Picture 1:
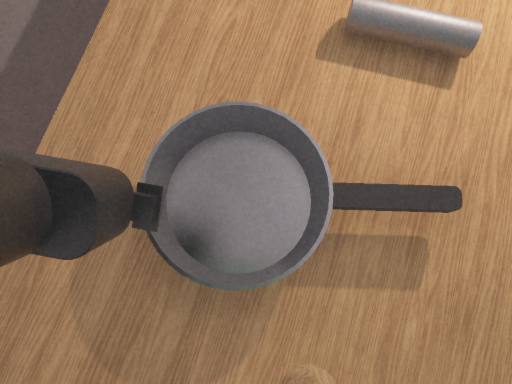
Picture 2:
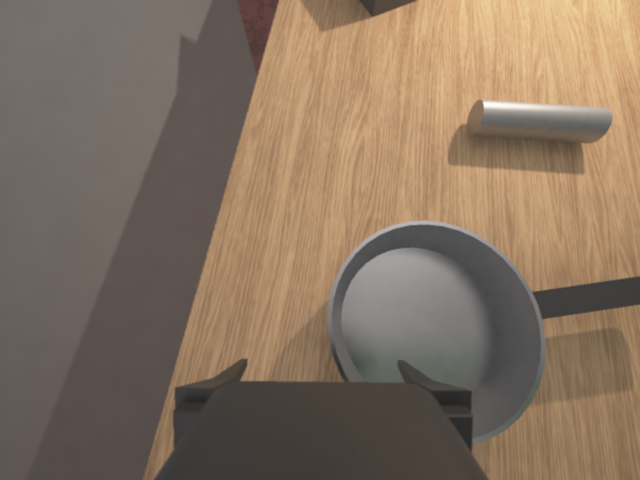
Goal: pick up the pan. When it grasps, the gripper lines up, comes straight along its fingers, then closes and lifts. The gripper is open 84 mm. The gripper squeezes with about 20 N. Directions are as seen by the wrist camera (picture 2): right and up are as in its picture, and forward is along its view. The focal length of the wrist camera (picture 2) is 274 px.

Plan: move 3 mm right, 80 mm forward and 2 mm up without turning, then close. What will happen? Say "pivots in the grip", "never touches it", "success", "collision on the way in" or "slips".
pivots in the grip

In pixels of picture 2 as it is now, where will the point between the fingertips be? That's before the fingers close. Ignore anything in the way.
[324, 317]

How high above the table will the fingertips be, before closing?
26 mm

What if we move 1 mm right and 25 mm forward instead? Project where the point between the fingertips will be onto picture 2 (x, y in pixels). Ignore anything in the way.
[323, 345]

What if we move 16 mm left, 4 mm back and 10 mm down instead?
[293, 383]

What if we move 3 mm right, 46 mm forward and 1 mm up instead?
[325, 333]

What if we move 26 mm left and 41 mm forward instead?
[284, 336]

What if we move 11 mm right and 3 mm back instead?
[343, 364]

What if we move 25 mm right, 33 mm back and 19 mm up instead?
[380, 352]

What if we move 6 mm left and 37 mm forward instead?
[313, 338]
